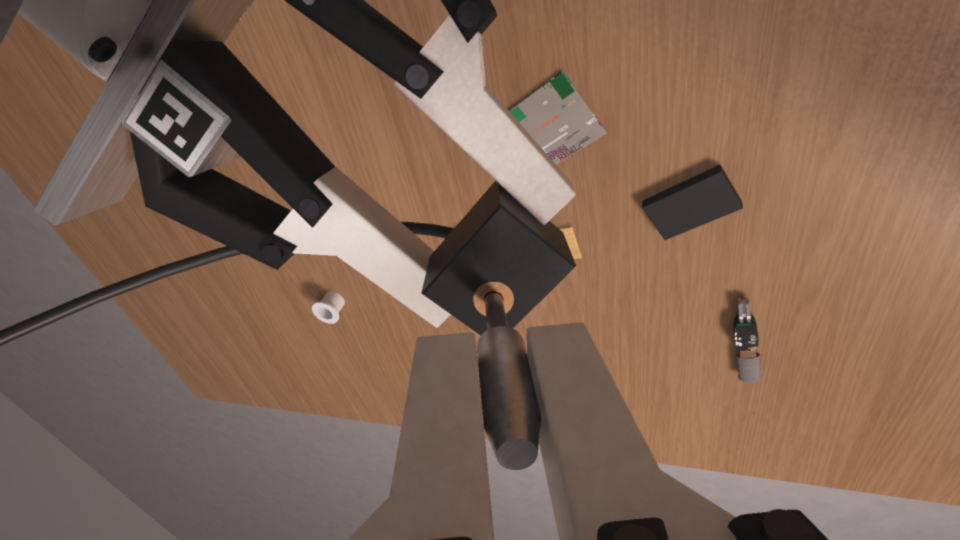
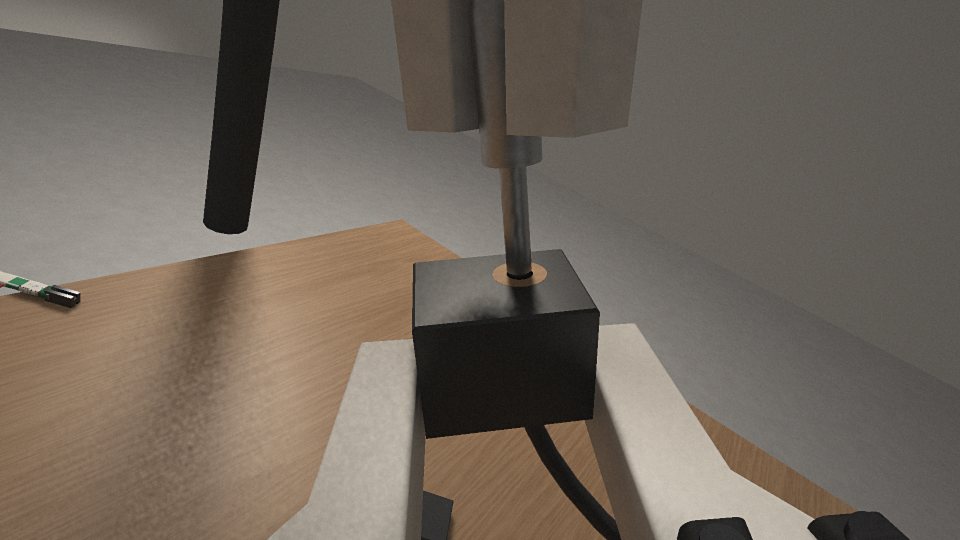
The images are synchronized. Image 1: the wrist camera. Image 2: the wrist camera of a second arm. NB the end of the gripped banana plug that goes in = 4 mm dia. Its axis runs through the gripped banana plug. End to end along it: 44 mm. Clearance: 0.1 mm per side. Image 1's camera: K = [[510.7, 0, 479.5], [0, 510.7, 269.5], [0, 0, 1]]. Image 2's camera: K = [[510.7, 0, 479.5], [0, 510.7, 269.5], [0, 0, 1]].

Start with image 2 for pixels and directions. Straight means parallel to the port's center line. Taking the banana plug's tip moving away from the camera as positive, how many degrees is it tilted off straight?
-2°

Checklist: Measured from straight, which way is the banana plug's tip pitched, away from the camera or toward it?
The tip is pitched 2° toward the camera.
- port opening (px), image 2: [519, 273]
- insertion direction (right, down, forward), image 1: [0.00, -0.43, 0.90]
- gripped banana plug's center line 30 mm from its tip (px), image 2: [506, 72]
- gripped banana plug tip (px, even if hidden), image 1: [493, 299]
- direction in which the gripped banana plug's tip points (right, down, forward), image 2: [0.09, 0.90, 0.42]
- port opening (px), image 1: [493, 299]

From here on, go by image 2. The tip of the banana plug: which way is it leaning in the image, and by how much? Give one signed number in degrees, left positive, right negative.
-2°

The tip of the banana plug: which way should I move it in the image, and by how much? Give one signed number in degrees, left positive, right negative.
2°
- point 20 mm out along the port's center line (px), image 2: [517, 149]
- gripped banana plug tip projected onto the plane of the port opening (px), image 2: [519, 274]
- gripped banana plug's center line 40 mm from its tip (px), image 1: [513, 431]
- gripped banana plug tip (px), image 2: [519, 272]
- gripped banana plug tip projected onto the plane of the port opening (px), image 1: [493, 299]
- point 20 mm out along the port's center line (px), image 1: [495, 352]
